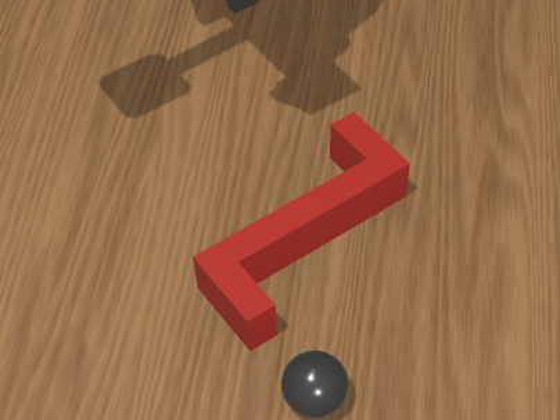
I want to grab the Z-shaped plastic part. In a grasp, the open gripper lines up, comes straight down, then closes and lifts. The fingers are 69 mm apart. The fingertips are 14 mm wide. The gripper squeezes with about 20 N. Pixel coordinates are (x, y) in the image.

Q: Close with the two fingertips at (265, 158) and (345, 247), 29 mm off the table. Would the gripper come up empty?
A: Yes.
